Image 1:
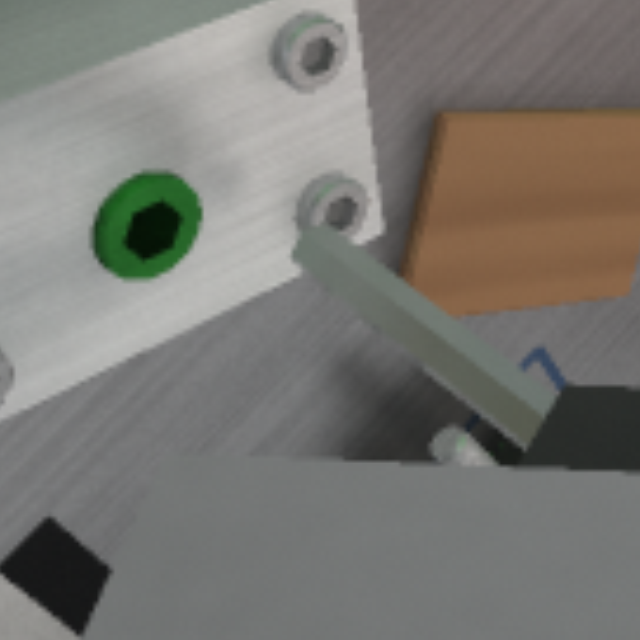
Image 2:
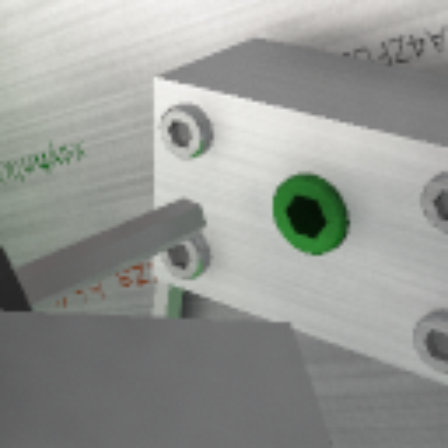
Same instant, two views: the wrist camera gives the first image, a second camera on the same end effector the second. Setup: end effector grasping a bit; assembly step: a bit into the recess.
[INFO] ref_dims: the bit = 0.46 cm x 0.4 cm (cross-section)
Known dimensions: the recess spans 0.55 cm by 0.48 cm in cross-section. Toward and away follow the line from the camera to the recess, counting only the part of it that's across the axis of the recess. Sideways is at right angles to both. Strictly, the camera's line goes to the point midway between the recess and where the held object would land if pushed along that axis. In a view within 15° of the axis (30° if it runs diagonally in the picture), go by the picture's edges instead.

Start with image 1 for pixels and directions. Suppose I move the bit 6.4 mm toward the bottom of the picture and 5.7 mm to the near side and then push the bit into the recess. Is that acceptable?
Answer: Not yet. Tilt the bit's rear end 2° toward the top of the picture and 3° to the near side, pivoting on its tip. Roll it 8° counterclockwise, as seen from its rear end. Then make that move, and guide it straight in.
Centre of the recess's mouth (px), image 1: (153, 230)
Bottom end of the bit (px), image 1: (312, 246)
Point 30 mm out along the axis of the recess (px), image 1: (368, 394)
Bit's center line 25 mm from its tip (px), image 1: (508, 398)
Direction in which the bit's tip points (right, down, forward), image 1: [-0.69, -0.39, 0.61]
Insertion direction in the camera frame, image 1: [-0.69, -0.34, 0.64]
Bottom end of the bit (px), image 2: (191, 216)
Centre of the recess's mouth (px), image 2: (305, 216)
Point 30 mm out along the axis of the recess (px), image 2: (141, 312)
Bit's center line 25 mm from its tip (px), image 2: (42, 282)
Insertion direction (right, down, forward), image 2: [0.69, -0.22, 0.69]
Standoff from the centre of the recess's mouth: 10.0 mm
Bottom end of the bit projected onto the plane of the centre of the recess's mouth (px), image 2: (242, 189)
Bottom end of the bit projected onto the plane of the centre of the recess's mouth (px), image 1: (245, 199)

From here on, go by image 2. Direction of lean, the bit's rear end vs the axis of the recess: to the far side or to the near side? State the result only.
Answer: Near side

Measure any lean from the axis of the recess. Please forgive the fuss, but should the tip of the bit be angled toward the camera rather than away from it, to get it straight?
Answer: Yes
